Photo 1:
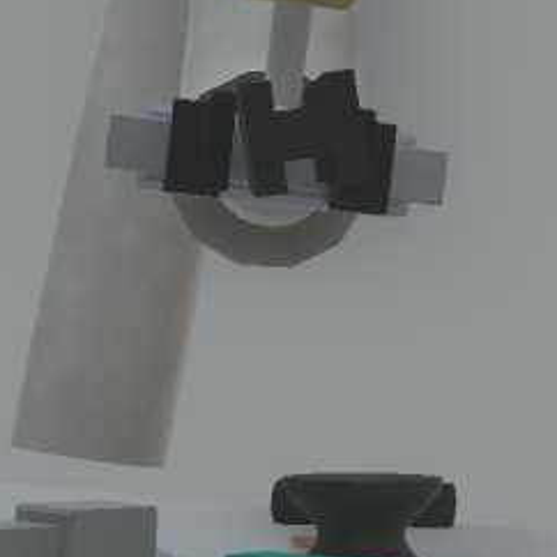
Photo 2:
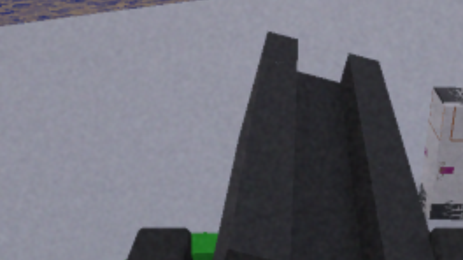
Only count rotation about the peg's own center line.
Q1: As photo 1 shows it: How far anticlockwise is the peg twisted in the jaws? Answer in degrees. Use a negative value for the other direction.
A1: 16

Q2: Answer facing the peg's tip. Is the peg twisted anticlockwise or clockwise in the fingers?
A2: anticlockwise

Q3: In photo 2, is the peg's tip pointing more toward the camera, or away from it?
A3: away
